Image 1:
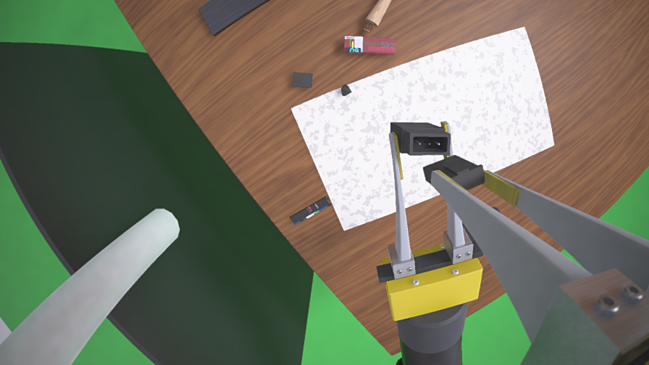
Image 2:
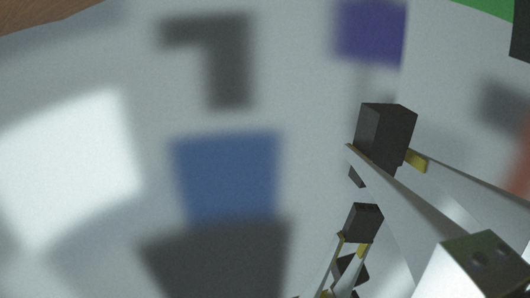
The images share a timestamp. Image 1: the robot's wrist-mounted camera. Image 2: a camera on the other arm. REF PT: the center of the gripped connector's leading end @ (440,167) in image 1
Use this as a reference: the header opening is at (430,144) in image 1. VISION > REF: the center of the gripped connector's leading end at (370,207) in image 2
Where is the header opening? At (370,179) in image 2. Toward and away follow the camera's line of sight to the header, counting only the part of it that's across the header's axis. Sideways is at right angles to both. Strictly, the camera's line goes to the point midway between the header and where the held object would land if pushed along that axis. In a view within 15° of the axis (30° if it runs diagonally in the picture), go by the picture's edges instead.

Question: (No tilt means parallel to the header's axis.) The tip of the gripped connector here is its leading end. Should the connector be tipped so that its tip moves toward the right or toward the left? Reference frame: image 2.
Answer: Its tip should move toward the left.
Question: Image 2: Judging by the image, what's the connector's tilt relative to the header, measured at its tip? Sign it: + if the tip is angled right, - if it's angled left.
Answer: 2°
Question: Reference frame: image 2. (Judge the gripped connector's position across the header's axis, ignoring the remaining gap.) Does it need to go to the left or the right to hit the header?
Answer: left
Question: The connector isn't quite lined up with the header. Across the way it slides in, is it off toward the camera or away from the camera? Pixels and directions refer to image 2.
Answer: toward
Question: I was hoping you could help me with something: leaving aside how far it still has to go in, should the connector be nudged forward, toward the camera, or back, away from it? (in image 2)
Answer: back
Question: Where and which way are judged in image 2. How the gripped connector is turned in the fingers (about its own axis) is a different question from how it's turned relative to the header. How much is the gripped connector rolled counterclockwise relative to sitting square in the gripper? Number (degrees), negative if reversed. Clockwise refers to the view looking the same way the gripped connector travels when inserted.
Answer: 19
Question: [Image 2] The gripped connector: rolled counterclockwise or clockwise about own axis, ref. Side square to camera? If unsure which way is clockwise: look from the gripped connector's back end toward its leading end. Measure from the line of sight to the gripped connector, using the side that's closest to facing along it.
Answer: clockwise
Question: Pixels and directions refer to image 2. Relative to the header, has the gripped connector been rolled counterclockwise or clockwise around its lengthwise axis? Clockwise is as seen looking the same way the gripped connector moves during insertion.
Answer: counterclockwise
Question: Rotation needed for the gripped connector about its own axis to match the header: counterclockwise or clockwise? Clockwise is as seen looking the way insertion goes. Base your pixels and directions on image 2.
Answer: clockwise
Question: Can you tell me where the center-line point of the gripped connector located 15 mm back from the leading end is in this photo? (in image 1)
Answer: (453,175)
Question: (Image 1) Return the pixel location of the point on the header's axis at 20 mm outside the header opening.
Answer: (443,151)
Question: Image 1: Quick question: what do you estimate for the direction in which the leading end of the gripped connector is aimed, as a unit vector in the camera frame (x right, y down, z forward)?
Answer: [-0.05, -0.29, 0.95]
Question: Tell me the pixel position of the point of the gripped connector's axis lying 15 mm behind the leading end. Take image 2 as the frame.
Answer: (362,225)
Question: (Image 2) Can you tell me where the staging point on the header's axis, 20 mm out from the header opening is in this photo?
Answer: (361,204)
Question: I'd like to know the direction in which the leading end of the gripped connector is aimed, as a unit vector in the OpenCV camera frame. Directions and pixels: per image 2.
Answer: [0.10, -0.87, -0.48]
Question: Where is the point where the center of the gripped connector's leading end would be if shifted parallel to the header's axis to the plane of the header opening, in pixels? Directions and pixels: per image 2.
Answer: (377,189)
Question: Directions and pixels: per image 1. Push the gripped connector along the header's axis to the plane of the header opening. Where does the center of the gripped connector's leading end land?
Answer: (432,161)
